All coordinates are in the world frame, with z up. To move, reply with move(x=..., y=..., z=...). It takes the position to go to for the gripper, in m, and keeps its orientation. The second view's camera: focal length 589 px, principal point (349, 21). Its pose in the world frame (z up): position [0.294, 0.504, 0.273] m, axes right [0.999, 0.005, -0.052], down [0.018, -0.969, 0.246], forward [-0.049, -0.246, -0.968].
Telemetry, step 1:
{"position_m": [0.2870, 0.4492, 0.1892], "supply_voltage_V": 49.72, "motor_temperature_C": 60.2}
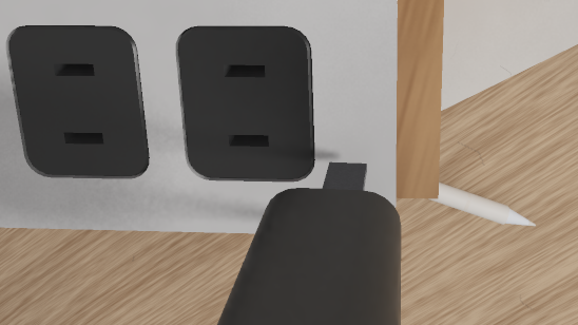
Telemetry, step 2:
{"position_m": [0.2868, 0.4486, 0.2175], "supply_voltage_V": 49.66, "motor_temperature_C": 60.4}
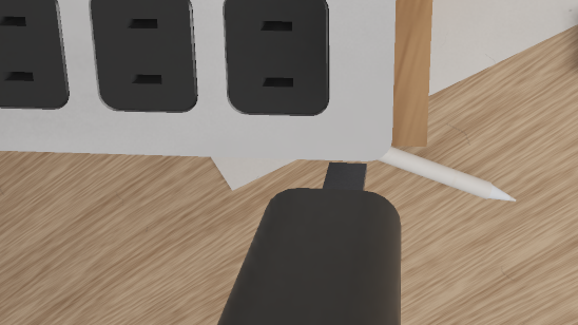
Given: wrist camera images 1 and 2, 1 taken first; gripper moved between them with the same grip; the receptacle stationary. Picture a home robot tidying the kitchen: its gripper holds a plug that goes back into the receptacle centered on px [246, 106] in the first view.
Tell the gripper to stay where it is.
move(x=0.2868, y=0.4486, z=0.2175)
